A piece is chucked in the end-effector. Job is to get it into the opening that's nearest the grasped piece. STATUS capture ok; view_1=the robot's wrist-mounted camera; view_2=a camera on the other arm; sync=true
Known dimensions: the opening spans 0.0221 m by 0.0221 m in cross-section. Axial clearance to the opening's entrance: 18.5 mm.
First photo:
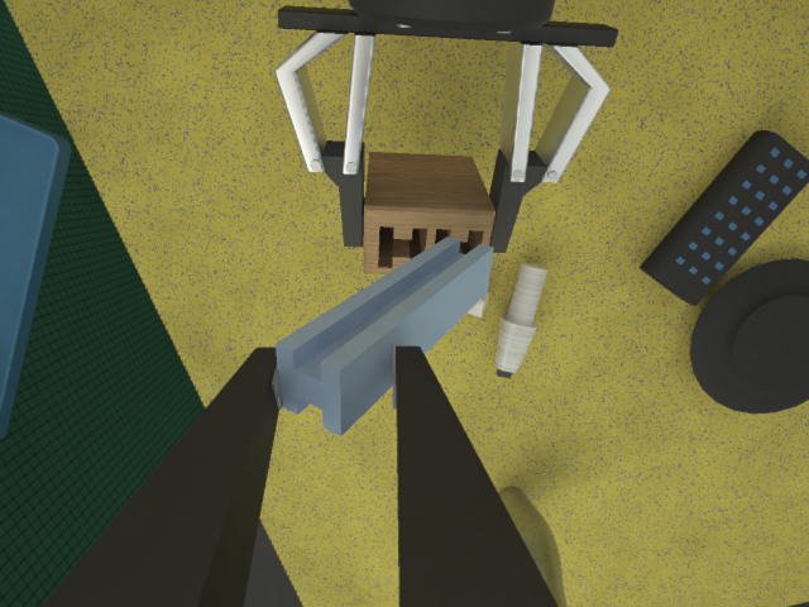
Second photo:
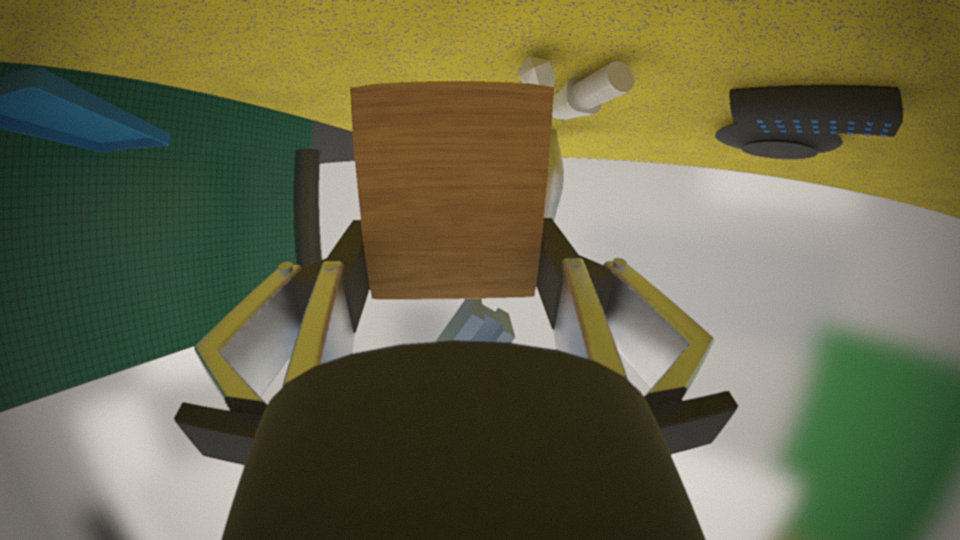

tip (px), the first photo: (467, 264)
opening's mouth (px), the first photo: (457, 250)
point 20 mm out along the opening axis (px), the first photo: (462, 273)
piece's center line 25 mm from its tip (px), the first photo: (442, 284)
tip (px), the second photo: (492, 313)
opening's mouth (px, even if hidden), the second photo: (488, 272)
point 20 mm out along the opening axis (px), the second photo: (487, 311)
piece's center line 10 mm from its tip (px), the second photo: (479, 330)
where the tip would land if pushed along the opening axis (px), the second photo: (494, 276)
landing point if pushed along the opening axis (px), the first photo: (461, 244)
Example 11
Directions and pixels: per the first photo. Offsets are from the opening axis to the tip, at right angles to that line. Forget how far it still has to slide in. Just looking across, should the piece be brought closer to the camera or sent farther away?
farther away
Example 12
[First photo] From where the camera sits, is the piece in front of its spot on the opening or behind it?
in front
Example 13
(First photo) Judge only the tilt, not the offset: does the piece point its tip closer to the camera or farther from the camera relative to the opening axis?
farther
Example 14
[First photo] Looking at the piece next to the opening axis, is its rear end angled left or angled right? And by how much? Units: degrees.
27° left
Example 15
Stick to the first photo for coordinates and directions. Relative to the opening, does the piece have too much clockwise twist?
No.
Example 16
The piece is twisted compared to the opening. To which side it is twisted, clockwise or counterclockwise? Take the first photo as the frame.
Counterclockwise
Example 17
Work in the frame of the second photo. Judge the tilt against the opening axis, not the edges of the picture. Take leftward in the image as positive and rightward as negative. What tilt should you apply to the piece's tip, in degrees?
31°
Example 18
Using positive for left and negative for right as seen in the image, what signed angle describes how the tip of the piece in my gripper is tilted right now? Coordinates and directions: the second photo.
-31°
